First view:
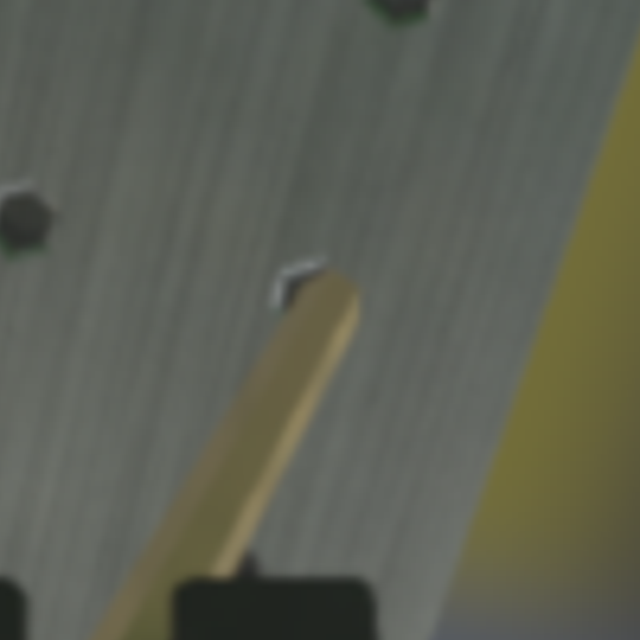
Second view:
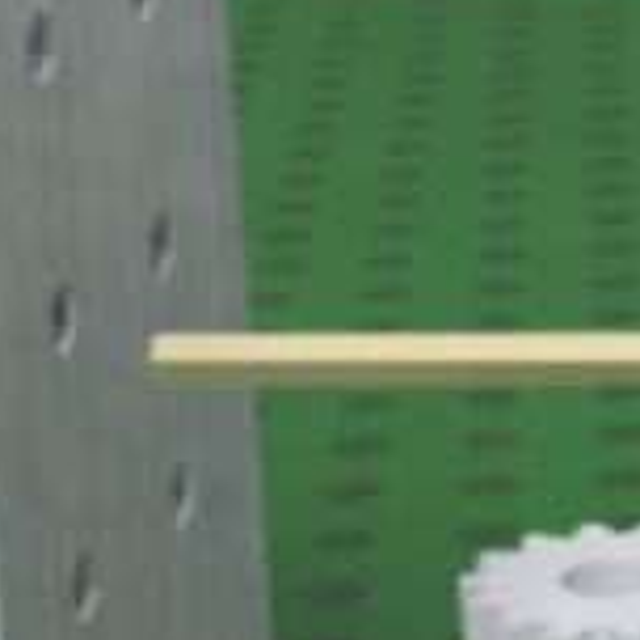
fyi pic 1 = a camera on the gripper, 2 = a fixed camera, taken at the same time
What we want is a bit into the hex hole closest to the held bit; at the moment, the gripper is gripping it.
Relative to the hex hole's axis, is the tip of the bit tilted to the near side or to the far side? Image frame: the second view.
Near side

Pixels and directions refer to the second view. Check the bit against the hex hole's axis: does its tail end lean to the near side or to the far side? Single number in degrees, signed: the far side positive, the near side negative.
7.1
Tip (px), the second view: (155, 360)
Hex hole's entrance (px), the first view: (310, 300)
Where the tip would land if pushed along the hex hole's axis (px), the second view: (61, 356)
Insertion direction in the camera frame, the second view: [-0.95, 0.01, 0.30]
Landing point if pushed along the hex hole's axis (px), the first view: (333, 266)
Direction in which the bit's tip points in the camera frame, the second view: [-0.98, 0.03, 0.18]
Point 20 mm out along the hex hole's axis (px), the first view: (301, 407)
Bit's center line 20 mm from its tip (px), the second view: (441, 359)
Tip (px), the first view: (331, 300)

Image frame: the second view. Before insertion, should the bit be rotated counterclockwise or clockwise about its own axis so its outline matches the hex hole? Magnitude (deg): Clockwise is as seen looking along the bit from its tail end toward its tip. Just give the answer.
Clockwise, 13.5°

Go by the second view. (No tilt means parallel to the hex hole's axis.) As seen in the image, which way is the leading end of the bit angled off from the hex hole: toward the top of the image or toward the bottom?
bottom
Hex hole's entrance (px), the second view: (63, 319)
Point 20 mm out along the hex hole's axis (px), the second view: (335, 328)
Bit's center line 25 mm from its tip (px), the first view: (262, 427)

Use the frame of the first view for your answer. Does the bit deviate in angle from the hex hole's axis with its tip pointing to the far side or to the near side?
Far side

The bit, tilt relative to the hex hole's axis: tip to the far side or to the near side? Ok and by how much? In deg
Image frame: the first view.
Far side, 1.8°
